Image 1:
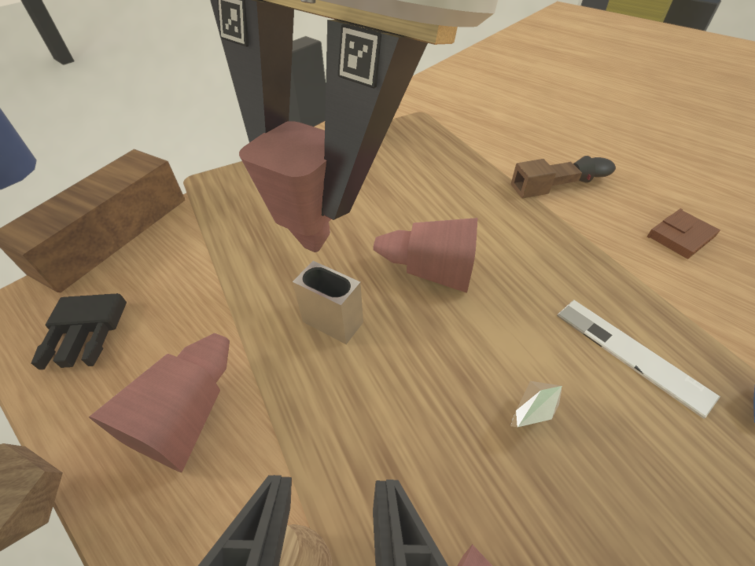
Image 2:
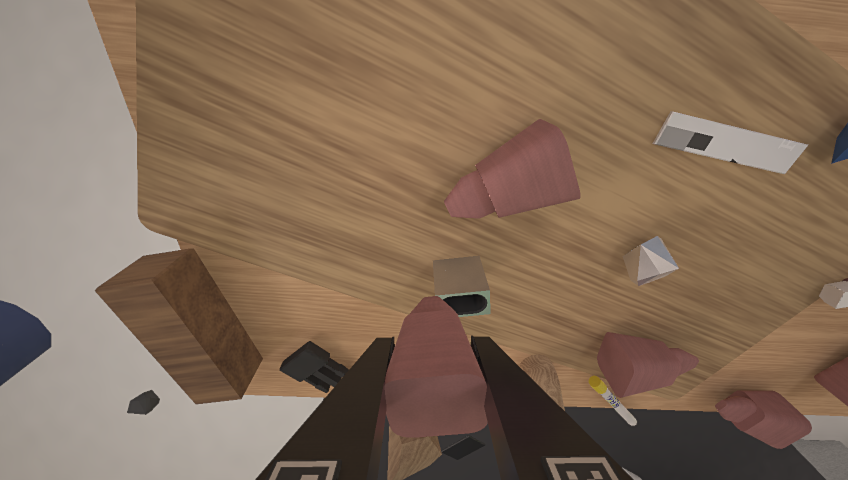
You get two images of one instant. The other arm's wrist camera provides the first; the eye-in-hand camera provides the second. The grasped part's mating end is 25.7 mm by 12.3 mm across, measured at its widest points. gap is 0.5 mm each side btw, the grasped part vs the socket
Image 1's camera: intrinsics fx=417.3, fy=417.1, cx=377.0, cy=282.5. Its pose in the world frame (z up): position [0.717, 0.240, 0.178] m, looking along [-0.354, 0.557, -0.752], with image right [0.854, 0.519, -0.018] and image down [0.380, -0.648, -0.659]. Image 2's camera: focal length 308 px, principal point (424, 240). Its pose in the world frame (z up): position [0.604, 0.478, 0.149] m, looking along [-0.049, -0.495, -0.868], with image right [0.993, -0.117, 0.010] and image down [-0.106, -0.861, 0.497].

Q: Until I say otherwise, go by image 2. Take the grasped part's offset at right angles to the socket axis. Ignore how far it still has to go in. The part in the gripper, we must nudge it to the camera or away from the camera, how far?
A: Away from the camera, 12 mm.
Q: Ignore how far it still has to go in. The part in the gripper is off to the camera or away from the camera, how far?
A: To the camera, 12 mm.
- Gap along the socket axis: 7 mm
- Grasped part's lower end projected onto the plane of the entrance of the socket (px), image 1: (313, 256)
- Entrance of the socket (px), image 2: (463, 305)
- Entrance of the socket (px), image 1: (326, 281)
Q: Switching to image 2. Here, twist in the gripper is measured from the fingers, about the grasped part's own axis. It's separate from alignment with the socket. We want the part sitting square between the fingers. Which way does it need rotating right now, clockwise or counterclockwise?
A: It needs rotating clockwise, by 7°.
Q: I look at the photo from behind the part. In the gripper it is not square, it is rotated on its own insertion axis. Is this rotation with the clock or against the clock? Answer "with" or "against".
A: against
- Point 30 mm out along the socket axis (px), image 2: (470, 345)
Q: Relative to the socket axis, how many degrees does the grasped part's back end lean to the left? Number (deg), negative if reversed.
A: 0
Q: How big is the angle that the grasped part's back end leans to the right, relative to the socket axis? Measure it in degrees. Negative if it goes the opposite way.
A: 0
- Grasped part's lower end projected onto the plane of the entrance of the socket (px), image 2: (430, 292)
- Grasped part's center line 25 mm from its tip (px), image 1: (305, 212)
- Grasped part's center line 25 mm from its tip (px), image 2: (432, 334)
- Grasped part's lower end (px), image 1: (311, 247)
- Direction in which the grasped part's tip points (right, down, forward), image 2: [-0.01, -0.50, 0.87]
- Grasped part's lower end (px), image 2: (431, 299)
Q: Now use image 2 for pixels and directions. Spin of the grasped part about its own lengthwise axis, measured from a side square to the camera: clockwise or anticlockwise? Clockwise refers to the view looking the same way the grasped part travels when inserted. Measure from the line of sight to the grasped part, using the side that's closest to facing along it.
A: Anticlockwise
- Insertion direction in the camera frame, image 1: [0.02, 0.66, 0.75]
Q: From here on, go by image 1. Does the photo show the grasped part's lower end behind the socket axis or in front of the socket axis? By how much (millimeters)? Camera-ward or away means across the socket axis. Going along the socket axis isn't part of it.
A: 21 mm behind
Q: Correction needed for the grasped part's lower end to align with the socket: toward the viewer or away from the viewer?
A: Toward
